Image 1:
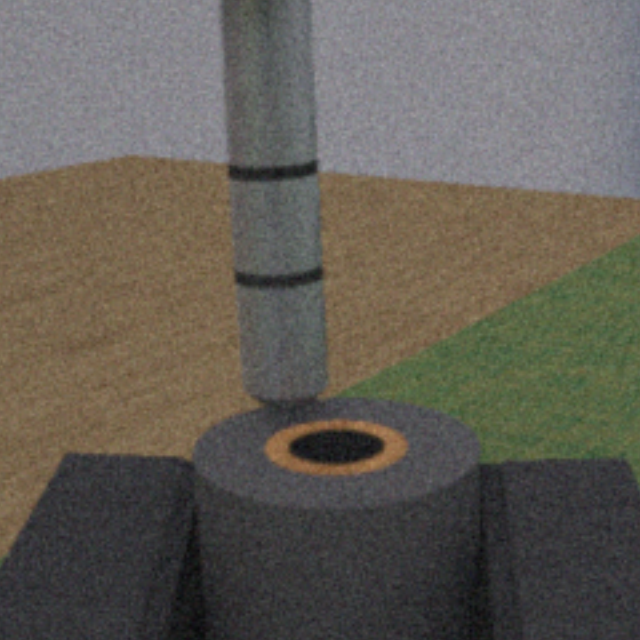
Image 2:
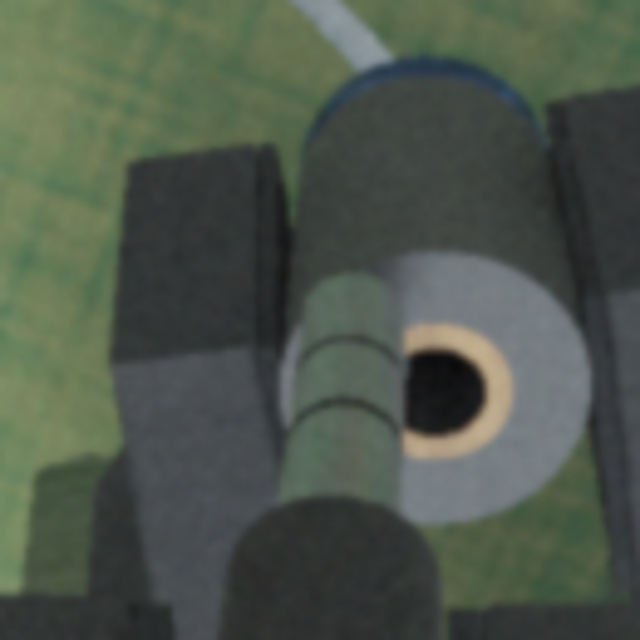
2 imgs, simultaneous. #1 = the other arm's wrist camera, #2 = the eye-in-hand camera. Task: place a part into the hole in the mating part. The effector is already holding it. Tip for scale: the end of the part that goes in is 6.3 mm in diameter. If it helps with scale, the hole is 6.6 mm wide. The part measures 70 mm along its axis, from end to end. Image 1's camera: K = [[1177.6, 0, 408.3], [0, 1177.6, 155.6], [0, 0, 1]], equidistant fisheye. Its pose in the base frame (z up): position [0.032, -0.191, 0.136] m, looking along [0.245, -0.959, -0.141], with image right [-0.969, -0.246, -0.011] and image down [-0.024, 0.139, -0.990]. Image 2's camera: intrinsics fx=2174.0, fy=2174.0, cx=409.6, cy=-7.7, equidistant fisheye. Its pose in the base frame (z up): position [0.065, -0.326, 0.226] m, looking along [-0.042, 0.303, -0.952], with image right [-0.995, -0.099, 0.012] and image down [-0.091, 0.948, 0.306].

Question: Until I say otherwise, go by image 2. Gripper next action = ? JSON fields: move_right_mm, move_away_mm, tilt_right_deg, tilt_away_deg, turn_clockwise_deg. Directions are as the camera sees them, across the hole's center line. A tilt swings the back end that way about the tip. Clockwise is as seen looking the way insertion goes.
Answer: {"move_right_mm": 4.9, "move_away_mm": 6.2, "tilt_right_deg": 1, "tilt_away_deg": 0, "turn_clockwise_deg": 0}
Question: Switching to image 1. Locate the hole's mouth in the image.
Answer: (336, 446)
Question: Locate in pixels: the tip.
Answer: (286, 396)
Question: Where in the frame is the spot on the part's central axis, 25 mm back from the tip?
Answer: (267, 52)
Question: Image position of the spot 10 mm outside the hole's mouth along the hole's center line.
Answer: (332, 305)
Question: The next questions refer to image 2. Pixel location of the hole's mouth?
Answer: (435, 392)
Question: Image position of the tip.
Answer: (354, 313)
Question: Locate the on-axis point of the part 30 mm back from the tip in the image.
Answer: (333, 585)
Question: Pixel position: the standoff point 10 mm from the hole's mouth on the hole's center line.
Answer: (439, 474)
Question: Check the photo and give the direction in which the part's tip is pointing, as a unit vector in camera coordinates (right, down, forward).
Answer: [0.01, -0.31, 0.95]
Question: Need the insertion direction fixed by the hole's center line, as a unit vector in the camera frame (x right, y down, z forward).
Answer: [-0.01, -0.31, 0.95]
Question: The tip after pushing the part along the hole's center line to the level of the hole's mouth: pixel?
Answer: (355, 305)
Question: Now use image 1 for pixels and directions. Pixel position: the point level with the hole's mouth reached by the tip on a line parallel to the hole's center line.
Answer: (287, 410)
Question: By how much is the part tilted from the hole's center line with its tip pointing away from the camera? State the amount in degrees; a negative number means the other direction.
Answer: 0
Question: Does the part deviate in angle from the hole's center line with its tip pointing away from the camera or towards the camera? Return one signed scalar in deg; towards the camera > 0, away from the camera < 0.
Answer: 0
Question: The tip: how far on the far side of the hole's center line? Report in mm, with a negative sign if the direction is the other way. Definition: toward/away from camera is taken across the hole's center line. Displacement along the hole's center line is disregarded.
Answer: 7.2
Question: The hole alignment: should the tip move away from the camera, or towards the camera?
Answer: towards
